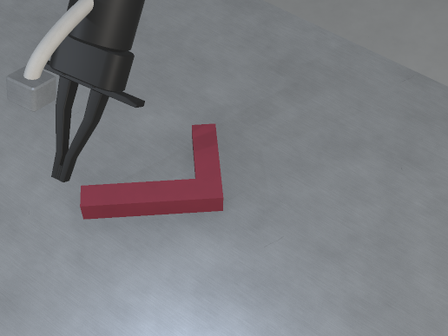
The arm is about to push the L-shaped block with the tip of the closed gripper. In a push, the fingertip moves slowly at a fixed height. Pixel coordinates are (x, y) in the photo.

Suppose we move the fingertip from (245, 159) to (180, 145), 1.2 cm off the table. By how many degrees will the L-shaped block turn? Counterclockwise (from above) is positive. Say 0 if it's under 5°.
27
